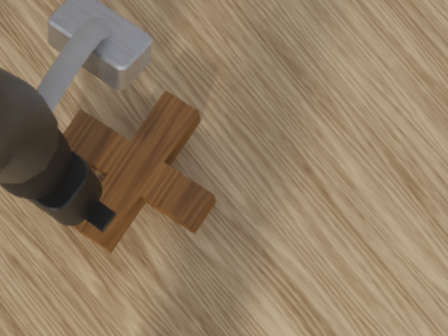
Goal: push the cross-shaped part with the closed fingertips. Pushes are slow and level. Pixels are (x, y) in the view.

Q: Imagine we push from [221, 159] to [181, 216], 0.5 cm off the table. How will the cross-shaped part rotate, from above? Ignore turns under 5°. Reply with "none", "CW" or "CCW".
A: CW
